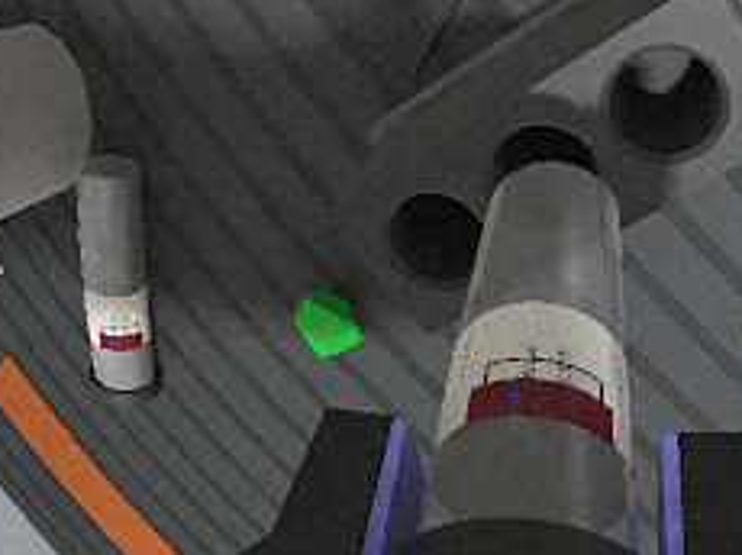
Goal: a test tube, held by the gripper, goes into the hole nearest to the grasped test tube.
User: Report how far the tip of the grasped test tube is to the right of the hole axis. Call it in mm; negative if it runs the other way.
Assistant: 4.3
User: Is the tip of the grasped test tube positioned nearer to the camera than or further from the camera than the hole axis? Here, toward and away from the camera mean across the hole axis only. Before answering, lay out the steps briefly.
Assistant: Leading end at [554, 218], hole at [543, 178]
Gap along the axis ≈ 36.8 mm
Pushed straight in, it lands at [570, 143]
Its miss has a component of 40.7 px nearer to the camera
Scale that way ≈ 3.63 px/mm
Offset = 40.7 / 3.63 = 11.2 mm
Answer: nearer
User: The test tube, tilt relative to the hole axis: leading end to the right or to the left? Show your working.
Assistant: Leading end at [554, 218]
50 mm back along its center line: [539, 378]
If it were straight, that would be at [520, 378]
The difference has a component of 17.9 px to the right
At about 6.61 px/mm, that's 17.9 / 6.61 = 2.7 mm
Its rear end leans asin(2.7 / 50) = 3° that way, so its leading end points to the left
Answer: left
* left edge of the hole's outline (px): [490, 164]
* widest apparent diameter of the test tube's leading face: 117 px
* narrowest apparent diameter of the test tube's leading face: 101 px
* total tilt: 3°
